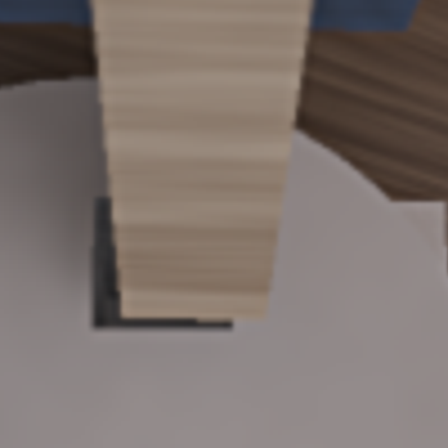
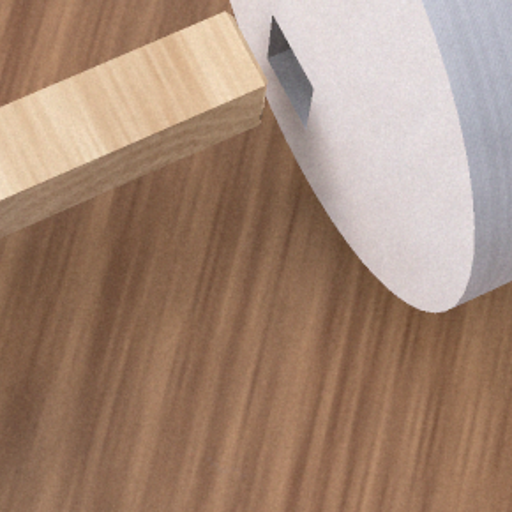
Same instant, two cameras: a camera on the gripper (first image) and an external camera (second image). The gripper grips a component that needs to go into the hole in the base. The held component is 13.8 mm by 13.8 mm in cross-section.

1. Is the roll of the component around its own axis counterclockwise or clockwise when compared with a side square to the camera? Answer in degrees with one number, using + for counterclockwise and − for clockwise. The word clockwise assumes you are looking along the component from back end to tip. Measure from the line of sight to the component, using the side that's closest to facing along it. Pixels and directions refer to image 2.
24

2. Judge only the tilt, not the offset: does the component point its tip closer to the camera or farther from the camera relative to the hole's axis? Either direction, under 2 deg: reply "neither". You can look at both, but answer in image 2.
neither
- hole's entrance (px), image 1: (162, 263)
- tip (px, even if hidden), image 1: (195, 254)
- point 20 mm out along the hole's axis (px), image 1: (160, 192)
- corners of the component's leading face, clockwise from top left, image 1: (136, 196), (257, 199), (255, 314), (132, 311)
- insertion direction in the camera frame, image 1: [0.00, 0.23, 0.97]
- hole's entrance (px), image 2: (289, 73)
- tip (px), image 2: (248, 66)
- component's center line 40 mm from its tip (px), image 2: (15, 167)
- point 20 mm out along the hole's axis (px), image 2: (174, 122)
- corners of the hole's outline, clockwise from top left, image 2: (272, 14), (313, 88), (306, 129), (267, 58)
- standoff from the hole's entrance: 5.7 mm
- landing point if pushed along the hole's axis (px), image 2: (280, 52)
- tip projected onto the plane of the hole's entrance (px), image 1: (195, 273)
